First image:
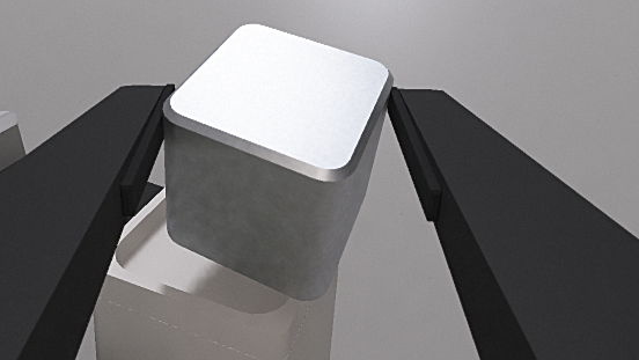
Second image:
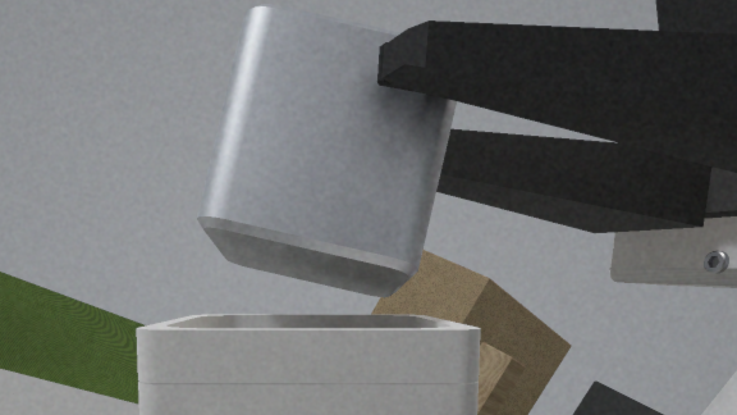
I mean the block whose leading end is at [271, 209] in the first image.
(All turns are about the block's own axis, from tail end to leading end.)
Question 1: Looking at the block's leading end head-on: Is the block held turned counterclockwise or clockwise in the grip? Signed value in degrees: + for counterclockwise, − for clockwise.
+23.0

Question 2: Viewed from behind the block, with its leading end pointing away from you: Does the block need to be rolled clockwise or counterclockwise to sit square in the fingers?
counterclockwise

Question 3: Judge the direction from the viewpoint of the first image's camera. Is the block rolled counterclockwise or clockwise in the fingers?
clockwise

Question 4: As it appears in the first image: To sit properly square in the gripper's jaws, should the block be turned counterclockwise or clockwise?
counterclockwise
